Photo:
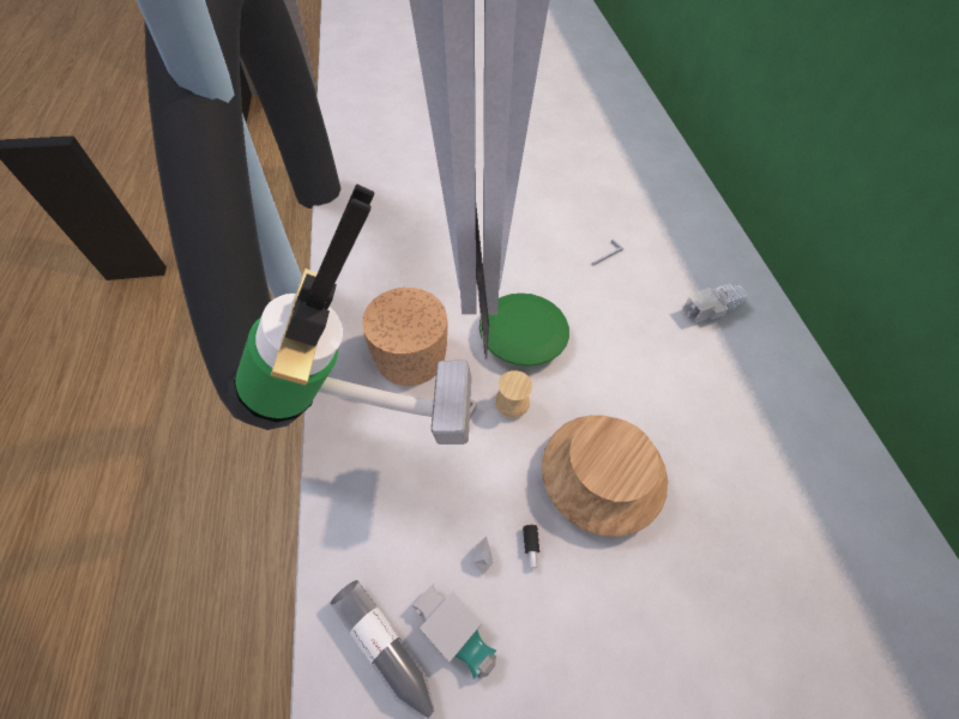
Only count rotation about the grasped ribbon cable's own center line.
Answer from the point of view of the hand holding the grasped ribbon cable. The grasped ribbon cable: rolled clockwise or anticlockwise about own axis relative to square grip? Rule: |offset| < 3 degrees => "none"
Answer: Anticlockwise
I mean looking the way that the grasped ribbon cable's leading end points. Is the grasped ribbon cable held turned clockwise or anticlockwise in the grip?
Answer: Anticlockwise
